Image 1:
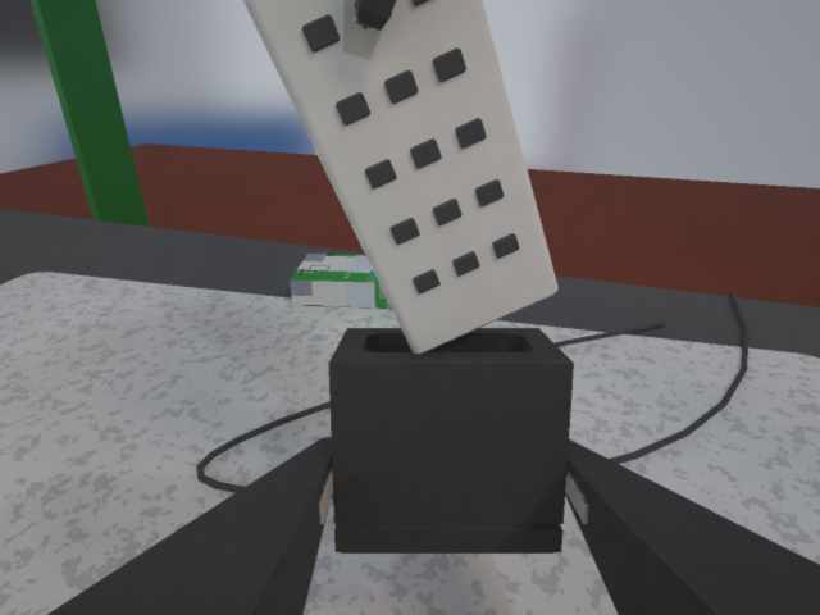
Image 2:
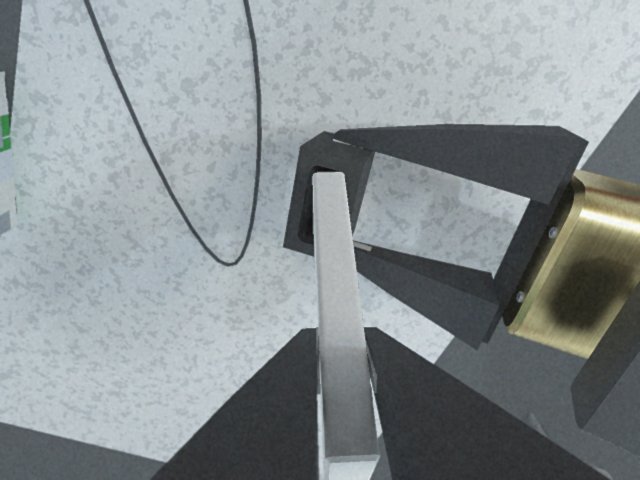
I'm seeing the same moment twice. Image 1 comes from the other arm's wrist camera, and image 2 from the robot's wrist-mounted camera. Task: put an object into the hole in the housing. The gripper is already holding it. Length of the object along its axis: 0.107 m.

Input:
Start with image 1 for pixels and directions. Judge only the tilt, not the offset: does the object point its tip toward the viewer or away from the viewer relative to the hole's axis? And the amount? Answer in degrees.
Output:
away, 23 degrees
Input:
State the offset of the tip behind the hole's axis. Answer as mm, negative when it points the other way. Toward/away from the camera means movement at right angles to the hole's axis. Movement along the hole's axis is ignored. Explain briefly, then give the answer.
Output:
Image 1: tip at x=479, y=312, hole at x=446, y=342
Image 2: tip at x=327, y=202, hole at x=320, y=208
Let g be the gap along the axis, d the offset away from image 1's camera, and s the offset to the right in image 1
s ≈ 7.7 mm
In image 1 it looks 7.0 mm out along the axis: 0.96 g + 0.27 d - 0.01 s = 7.0
In image 2 it looks 0.8 mm across the axis (right is positive): -0.95 d - 0.3 s = 0.8
Solving: g = 8.3 mm, d = -3.3 mm
So: -3.3
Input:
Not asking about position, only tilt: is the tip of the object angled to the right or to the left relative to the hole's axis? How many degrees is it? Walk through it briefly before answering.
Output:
Tip at x=479, y=312
50 mm back along its center line: x=400, y=100
If it were straight, that would be at x=485, y=83
The difference has a component of 81.0 px to the left
At about 5.05 px/mm, that's 81.0 / 5.05 = 16.0 mm
Its rear end leans asin(16.0 / 50) = 19° that way, so its tip points to the right
So: right, 19 degrees
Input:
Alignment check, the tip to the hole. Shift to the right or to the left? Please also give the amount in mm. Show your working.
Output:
Tip at x=479, y=312, hole at x=446, y=342
Gap along the axis ≈ 8.2 mm
Pushed straight in, it lands at x=478, y=346
Its miss has a component of 32.0 px to the right
Scale that way ≈ 4.18 px/mm
Offset = 32.0 / 4.18 = 7.7 mm
So: left, 7.7 mm
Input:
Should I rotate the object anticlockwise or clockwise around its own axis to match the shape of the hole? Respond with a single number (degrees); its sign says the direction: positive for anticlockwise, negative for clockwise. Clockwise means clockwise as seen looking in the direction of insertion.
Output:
-9
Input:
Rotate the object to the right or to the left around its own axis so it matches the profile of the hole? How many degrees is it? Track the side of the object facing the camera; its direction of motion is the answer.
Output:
left, 9 degrees
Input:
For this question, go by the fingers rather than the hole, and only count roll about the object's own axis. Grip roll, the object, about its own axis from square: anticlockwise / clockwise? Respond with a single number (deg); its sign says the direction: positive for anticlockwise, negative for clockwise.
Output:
0
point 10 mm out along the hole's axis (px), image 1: x=447, y=302
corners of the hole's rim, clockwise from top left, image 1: x=368, y=333, x=521, y=333, x=537, y=352, x=361, y=352
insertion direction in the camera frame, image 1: [0.00, 0.98, 0.20]
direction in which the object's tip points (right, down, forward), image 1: [0.36, 0.78, 0.51]
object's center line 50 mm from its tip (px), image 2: x=335, y=297
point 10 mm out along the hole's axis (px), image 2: x=315, y=215
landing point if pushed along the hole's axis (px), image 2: x=331, y=196
